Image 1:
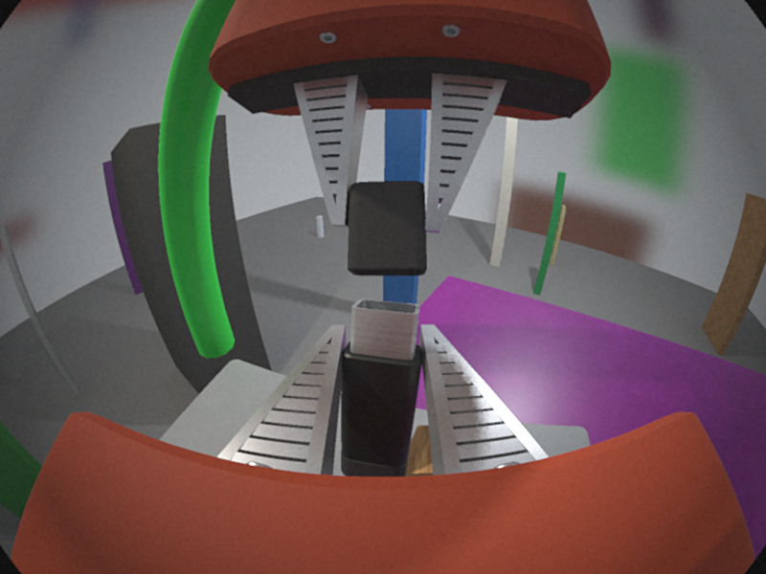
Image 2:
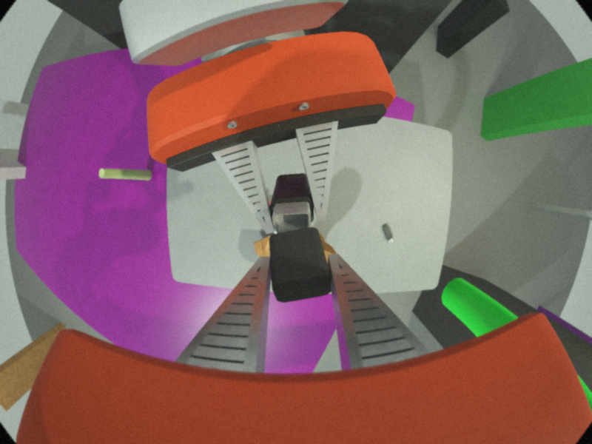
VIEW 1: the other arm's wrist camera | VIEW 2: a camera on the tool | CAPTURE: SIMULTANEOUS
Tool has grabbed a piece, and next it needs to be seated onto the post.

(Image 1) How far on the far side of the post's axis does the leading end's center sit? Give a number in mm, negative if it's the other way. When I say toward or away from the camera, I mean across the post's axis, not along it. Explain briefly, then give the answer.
Image 1: leading end at (387, 272), post at (387, 306)
Image 2: leading end at (294, 241), post at (292, 224)
Let g be the gap along the axis, d the offset away from image 1's camera, and s the offset to the right in image 1
s ≈ -0.5 mm
In image 1 it looks 9.6 mm out along the axis: 0.97 g + 0.24 d = 9.6
In image 2 it looks 8.0 mm out along the axis: 0.47 g + 0.86 d + 0.2 s = 8.0
Solving: g = 8.7 mm, d = 4.6 mm
Answer: 4.6

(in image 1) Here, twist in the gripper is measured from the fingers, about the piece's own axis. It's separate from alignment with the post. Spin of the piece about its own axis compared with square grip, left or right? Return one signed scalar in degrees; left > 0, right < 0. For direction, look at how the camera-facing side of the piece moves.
-6

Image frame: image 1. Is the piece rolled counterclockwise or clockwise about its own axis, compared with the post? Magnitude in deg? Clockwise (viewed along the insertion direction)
counterclockwise, 5 degrees

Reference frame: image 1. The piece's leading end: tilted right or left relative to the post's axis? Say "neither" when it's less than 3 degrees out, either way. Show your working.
Leading end at (387, 272)
20 mm back along its center line: (387, 207)
If it were straight, that would be at (392, 203)
The difference has a component of 4.5 px left
At about 3.4 px/mm, that's 4.5 / 3.4 = 1.3 mm
Its back end leans asin(1.3 / 20) = 4° that way, so its leading end points right
Answer: right

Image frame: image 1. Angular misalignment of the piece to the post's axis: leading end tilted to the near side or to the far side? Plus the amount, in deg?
near side, 16 degrees

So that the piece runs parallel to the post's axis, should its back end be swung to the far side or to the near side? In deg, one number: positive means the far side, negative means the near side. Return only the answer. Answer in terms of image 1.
-16
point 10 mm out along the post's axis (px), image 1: (389, 270)
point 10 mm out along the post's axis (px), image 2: (291, 234)
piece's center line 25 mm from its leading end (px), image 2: (302, 289)
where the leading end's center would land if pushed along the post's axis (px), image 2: (294, 232)
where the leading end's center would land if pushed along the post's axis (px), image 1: (385, 302)

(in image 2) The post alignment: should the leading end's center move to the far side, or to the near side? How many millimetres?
near side, 4.4 mm
